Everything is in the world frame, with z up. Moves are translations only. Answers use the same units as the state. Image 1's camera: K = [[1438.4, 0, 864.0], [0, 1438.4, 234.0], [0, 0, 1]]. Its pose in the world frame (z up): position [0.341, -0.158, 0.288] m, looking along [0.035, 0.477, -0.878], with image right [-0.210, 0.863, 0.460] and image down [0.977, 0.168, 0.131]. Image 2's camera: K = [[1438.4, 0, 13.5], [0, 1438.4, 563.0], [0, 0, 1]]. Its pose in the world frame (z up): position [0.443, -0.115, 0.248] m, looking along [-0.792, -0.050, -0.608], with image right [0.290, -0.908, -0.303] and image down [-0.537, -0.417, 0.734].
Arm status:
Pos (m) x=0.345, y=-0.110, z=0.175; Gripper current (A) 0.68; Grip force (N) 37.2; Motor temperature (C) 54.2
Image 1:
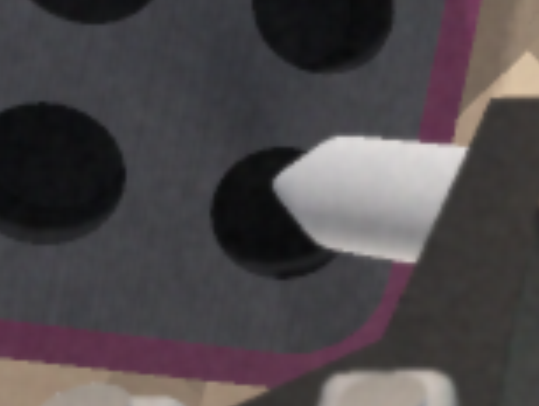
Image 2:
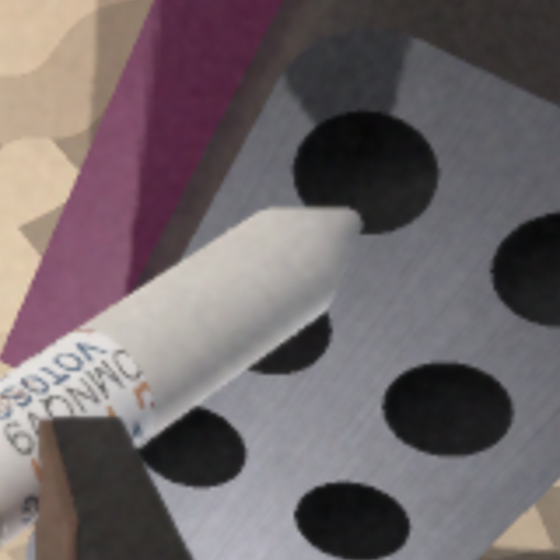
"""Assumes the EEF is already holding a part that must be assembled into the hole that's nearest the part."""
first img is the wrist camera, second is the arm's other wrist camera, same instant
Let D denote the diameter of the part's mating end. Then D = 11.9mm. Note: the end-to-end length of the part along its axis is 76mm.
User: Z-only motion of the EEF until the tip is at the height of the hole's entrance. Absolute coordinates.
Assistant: x=0.345, y=-0.110, z=0.172
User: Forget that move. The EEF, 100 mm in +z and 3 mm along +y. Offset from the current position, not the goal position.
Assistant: x=0.000, y=0.003, z=0.100
